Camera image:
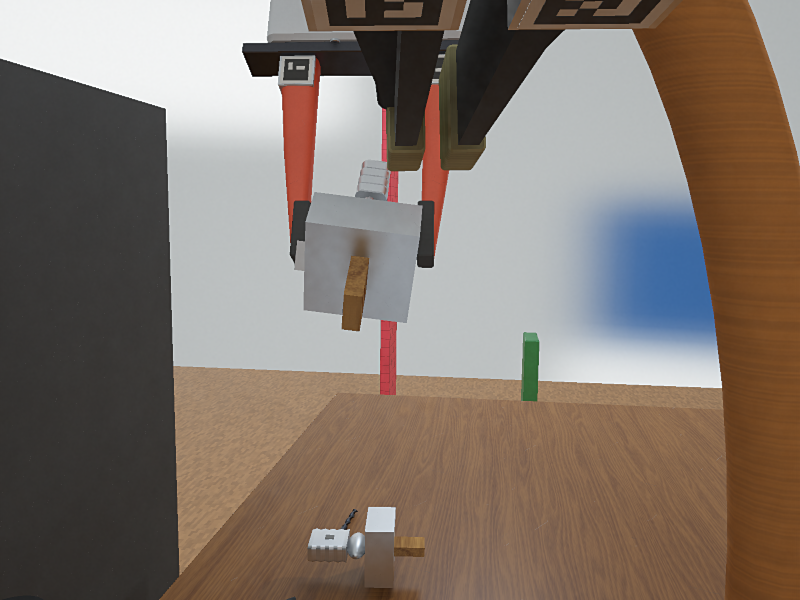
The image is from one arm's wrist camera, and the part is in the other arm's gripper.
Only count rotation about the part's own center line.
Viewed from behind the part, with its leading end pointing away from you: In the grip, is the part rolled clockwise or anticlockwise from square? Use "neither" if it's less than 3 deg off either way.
Anticlockwise
